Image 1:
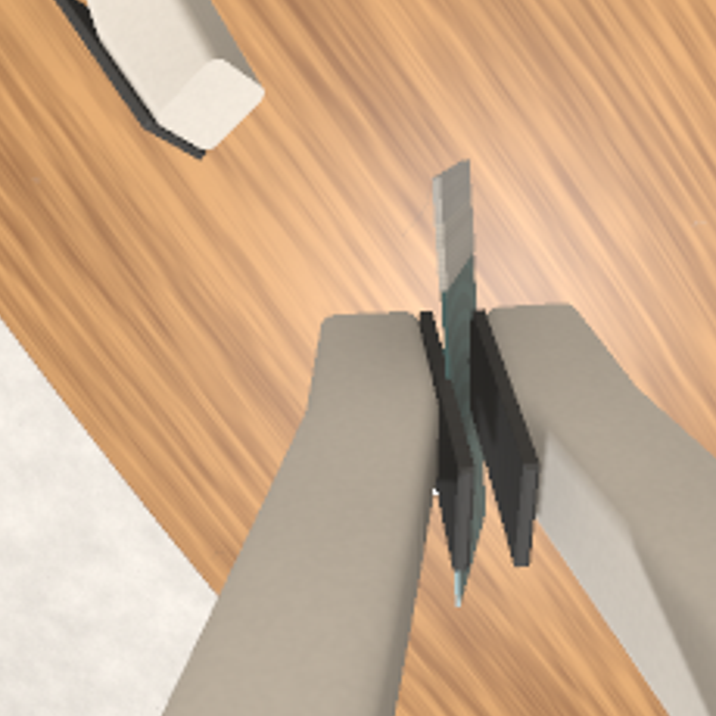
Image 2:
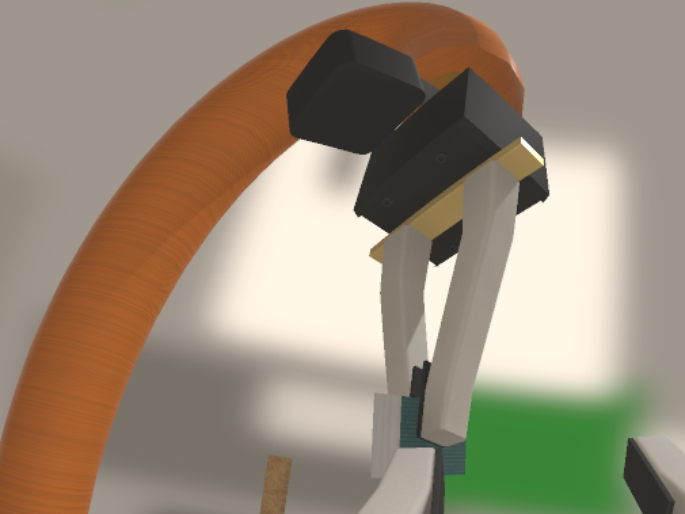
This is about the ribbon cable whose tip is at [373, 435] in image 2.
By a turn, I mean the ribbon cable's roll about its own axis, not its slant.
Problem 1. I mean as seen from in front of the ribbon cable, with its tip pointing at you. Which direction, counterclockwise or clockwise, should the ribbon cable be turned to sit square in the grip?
counterclockwise
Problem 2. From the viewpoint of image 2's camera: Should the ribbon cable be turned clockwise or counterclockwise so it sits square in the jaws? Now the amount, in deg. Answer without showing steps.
counterclockwise, 15°
